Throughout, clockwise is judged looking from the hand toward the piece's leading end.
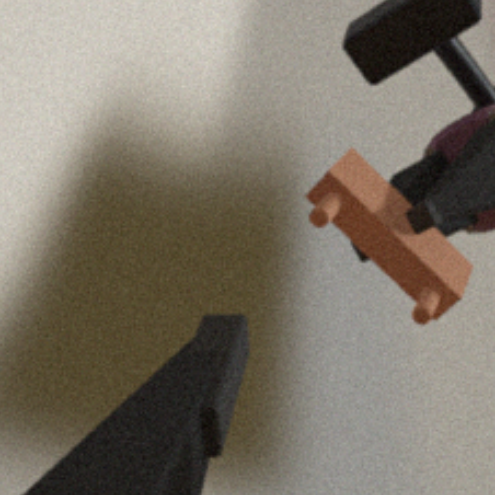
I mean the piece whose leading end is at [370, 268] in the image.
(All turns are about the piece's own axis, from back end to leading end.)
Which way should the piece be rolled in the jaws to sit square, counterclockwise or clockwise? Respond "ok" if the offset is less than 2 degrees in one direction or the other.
counterclockwise
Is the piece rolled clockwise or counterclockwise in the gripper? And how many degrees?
clockwise, 15 degrees
